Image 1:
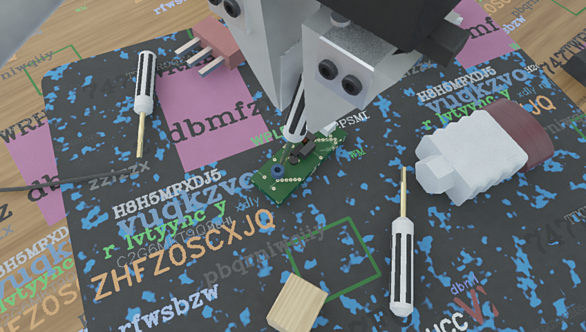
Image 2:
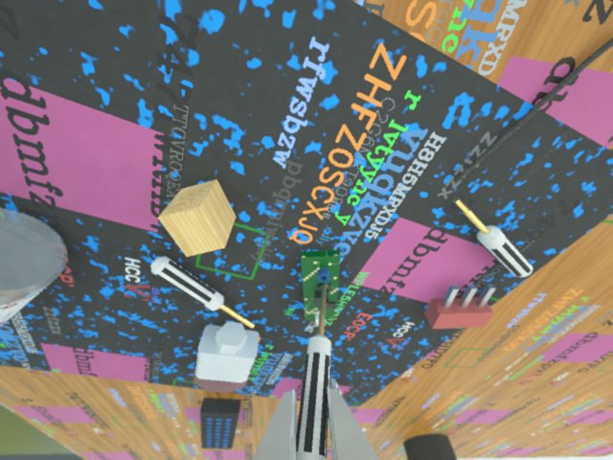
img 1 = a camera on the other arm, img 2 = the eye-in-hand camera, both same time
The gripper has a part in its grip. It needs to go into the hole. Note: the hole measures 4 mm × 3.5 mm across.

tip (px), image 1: [282, 162]
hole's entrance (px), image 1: [277, 169]
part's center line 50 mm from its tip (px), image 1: [301, 113]
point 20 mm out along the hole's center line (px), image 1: [277, 151]
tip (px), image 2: [324, 285]
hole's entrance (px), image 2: [323, 278]
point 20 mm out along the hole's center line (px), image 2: [327, 307]
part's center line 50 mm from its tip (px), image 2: [316, 380]
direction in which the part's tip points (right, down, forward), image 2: [0.13, -0.65, 0.75]
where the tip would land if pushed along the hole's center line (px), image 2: [324, 283]
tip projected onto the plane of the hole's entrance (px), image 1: [282, 164]
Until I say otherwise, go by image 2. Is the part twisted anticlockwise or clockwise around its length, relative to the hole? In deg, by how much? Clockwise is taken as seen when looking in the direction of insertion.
Can't tell exactly from this view: somewhere between 13.0° clockwise and 30.0° anticlockwise. I'd look again from closer, or from another side.
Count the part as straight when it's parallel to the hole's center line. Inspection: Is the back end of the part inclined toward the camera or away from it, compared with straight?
The back end is inclined 3.6° away from the camera.
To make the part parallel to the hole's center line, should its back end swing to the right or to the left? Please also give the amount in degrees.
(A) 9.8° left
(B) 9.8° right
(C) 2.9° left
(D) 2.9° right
B
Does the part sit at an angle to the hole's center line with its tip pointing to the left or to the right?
right
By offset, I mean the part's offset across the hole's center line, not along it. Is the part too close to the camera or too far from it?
Too far
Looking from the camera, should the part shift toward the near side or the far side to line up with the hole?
Near side
